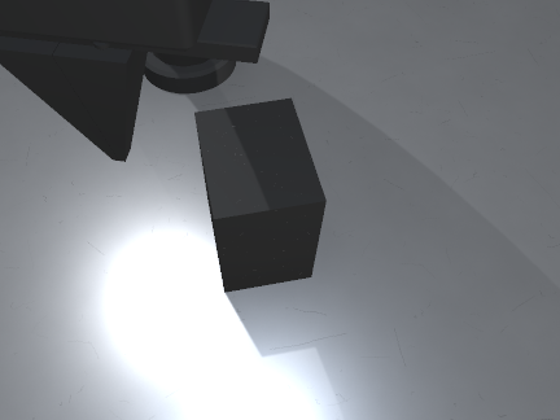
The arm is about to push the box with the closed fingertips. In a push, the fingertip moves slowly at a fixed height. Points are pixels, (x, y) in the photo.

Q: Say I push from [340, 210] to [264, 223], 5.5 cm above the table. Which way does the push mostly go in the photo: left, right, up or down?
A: left

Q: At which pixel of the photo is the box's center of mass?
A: [256, 199]

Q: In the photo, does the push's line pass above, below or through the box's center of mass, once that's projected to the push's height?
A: Below it

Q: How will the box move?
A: It slides, and turns clockwise by about 40° (seen from above).
